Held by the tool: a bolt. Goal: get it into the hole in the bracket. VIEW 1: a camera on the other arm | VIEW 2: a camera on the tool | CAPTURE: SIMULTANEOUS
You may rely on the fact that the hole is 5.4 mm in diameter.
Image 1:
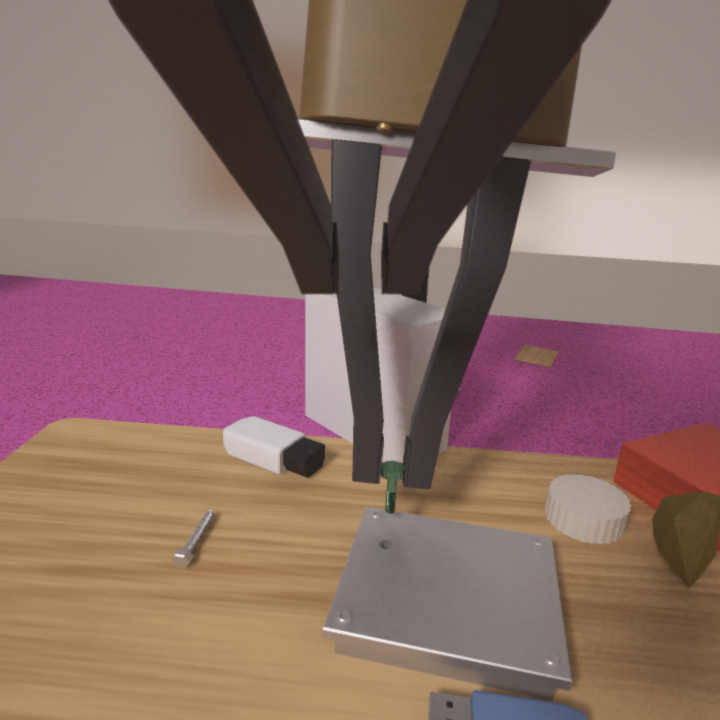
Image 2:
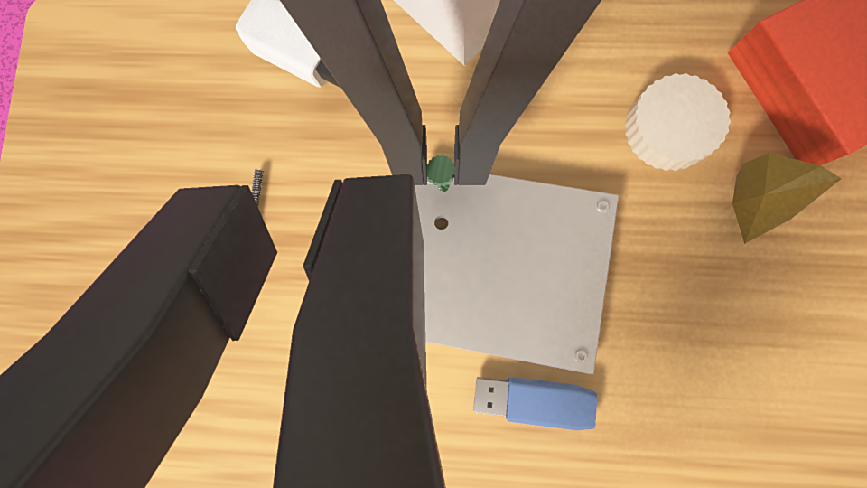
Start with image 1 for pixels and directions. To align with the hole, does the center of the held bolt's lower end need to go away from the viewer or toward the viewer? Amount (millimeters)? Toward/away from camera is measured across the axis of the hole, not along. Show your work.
Tip at (390, 511), hole at (386, 544)
Gap along the axis ≈ 6.2 mm
Pushed straight in, it lands at (389, 524)
Its miss has a component of 20.4 px away from the viewer
Scale that way ≈ 1.66 px/mm
Offset = 20.4 / 1.66 = 12.3 mm
Final answer: 12.3 mm toward
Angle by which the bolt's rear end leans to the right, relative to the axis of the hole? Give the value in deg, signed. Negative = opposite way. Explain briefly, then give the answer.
Tip at (390, 511)
20 mm back along its center line: (392, 467)
If it were straight, that would be at (392, 468)
The difference has a component of 0.1 px to the left
At about 2.61 px/mm, that's 0.1 / 2.61 = 0.0 mm
Its rear end leans asin(0.0 / 20) = 0° that way
Final answer: 0
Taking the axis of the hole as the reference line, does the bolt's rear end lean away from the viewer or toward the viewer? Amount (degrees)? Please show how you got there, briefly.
Tip at (390, 511)
20 mm back along its center line: (392, 467)
If it were straight, that would be at (392, 468)
The difference has a component of 0.8 px away from the viewer
At about 1.41 px/mm, that's 0.8 / 1.41 = 0.6 mm
Its rear end leans asin(0.6 / 20) = 2° that way, so its tip points toward the viewer
Final answer: 2° away
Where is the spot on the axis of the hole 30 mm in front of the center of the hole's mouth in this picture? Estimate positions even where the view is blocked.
(390, 477)
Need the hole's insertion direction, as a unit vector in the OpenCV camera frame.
[-0.04, 0.93, 0.37]
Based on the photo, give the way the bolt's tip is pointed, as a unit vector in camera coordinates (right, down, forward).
[-0.04, 0.94, 0.34]
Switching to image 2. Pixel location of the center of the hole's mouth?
(441, 222)
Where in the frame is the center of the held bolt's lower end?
(443, 186)
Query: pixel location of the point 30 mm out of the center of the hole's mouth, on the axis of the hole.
(435, 206)
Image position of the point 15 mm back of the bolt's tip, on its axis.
(441, 174)
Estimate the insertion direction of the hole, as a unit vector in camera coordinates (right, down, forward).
[0.06, 0.13, 0.99]
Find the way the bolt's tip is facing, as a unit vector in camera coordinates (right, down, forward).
[0.06, 0.16, 0.99]
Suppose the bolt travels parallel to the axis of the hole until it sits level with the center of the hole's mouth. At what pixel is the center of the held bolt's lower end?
(444, 190)
